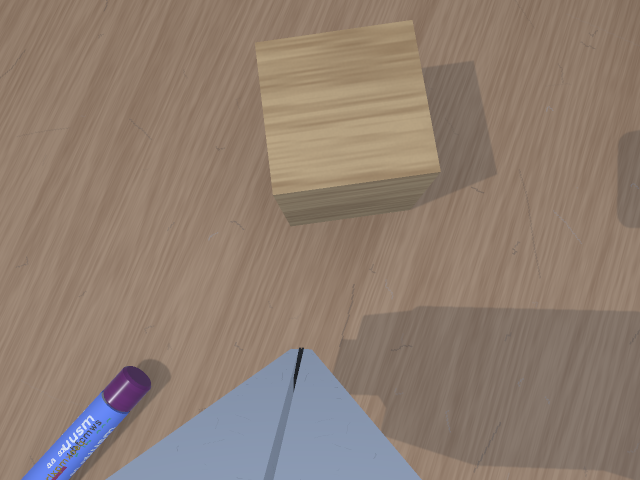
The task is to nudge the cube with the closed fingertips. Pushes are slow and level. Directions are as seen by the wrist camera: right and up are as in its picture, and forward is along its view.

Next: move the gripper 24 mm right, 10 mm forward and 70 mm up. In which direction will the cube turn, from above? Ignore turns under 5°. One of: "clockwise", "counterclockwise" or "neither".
counterclockwise

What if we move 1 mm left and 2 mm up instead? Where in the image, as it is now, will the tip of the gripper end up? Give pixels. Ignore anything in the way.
(299, 362)

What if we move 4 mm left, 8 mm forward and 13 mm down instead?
(291, 400)
